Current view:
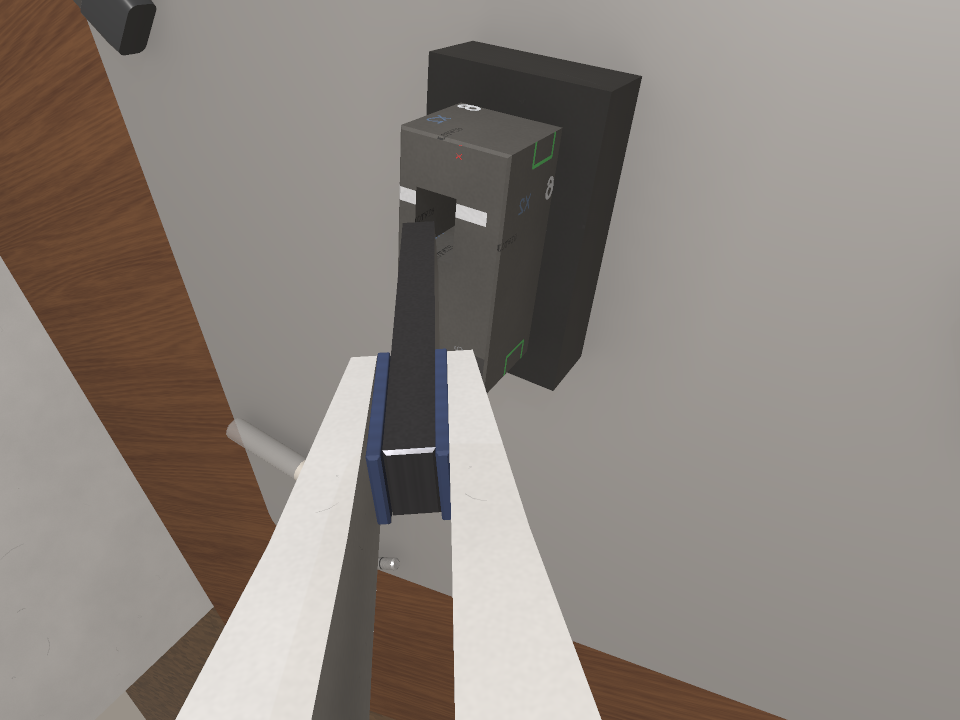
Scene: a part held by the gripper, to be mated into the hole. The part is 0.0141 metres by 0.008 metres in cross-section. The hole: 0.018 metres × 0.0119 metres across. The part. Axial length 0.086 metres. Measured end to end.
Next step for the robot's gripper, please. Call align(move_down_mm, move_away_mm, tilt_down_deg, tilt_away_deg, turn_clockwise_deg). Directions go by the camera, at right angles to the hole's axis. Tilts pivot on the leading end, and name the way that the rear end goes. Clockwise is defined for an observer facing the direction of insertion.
align(-2.6, -5.5, -20, 26, 7)
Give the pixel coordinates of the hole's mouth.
[434, 226]
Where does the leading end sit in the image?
[420, 246]
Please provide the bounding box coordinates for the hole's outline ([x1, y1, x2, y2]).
[414, 186, 456, 264]
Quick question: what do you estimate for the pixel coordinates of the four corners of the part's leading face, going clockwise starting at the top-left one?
[405, 224], [432, 222], [436, 268], [410, 269]
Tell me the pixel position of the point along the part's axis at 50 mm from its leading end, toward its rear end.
[417, 355]
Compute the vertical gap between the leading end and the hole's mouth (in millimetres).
2.3 mm
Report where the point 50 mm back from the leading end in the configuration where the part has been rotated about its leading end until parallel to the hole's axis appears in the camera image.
[285, 331]
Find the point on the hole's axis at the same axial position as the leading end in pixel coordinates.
[429, 229]
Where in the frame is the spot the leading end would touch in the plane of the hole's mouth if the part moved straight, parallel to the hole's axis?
[425, 243]
